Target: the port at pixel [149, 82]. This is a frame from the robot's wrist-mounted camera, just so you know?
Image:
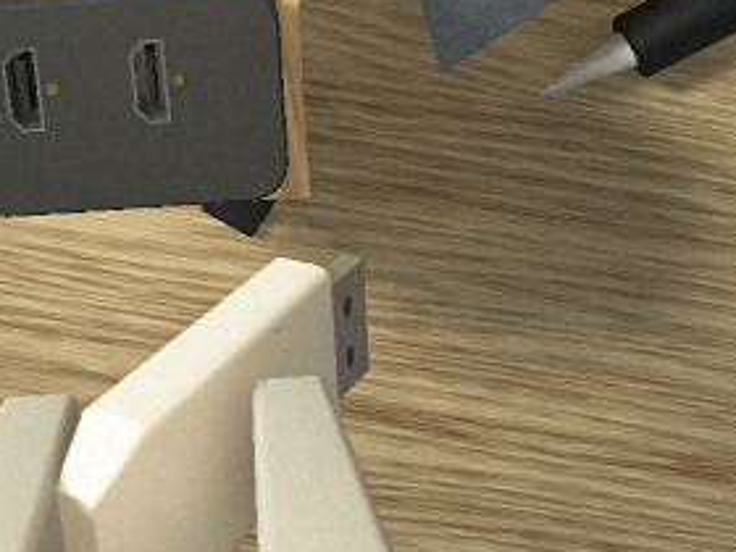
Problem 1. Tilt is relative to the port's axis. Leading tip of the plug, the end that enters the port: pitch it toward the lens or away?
Away
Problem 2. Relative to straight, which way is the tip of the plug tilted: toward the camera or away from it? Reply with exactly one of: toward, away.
toward
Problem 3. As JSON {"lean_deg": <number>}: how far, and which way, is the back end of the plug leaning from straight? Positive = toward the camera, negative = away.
{"lean_deg": -7}
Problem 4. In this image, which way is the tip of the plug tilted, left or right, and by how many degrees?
Right, 33 degrees
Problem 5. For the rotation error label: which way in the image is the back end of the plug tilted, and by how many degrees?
Left, 33°
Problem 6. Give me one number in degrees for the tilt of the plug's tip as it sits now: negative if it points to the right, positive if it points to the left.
-33°
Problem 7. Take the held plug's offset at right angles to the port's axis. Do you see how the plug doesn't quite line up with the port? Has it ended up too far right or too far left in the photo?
It's ended up too far right.
